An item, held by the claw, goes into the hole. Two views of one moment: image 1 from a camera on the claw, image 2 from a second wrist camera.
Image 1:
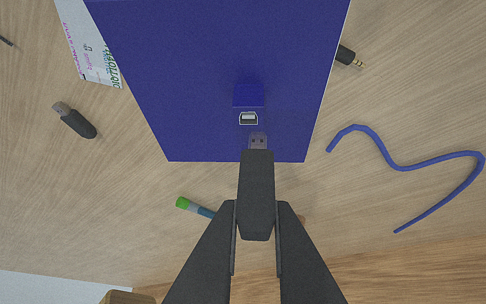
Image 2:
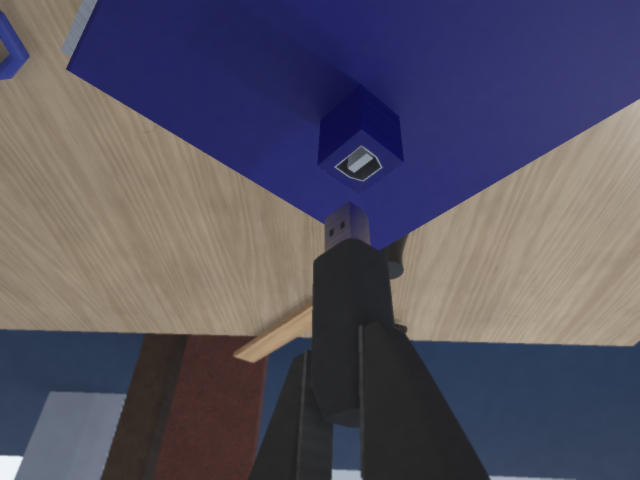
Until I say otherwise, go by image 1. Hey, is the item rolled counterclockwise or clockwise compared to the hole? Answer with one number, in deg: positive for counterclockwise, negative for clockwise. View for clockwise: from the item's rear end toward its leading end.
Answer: 0

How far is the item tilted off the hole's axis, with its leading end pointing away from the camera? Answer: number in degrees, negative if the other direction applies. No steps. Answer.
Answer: 2

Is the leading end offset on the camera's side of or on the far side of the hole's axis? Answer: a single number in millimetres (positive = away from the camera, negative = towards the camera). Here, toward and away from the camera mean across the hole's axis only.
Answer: -0.7

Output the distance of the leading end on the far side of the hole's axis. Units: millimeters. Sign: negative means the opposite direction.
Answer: -0.7

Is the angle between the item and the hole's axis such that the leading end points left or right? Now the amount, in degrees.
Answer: right, 1 degree
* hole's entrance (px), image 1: [248, 118]
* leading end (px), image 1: [257, 137]
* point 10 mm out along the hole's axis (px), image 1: [247, 133]
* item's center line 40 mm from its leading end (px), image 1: [255, 222]
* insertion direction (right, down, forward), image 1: [0.04, -0.79, 0.62]
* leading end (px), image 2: [348, 216]
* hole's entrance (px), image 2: [360, 165]
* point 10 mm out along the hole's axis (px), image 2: [360, 195]
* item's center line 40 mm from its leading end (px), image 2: [355, 391]
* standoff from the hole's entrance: 12.8 mm
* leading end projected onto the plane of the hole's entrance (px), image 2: [348, 176]
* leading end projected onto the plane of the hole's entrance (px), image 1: [257, 117]
